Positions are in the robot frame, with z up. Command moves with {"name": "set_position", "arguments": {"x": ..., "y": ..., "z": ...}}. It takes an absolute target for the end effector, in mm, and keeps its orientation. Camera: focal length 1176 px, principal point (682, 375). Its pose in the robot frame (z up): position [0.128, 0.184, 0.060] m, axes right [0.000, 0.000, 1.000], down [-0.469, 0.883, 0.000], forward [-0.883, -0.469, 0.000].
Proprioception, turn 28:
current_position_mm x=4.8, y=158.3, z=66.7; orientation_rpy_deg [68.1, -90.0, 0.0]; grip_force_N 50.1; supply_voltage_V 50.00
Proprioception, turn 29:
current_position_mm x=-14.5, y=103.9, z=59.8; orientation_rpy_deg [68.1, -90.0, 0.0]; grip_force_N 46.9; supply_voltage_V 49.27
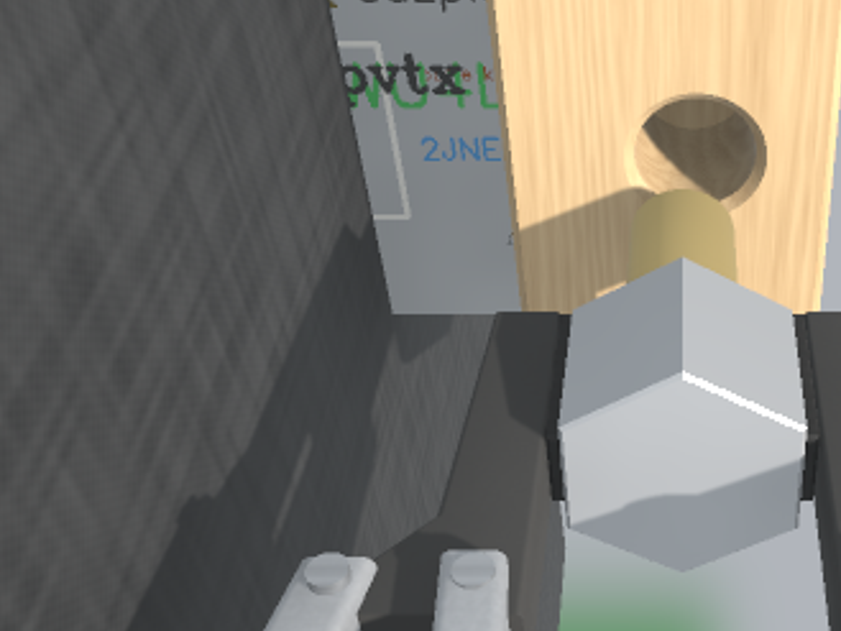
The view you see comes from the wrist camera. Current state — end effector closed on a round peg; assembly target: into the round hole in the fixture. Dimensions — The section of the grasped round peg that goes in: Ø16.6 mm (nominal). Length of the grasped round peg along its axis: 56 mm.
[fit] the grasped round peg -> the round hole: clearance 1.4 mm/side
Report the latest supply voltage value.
49.27 V

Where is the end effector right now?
x=-14.5, y=103.9, z=59.8

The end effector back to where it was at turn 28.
{"name": "set_position", "arguments": {"x": 4.8, "y": 158.3, "z": 66.7}}

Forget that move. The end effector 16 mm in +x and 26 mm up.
{"name": "set_position", "arguments": {"x": 1.5, "y": 103.9, "z": 85.8}}
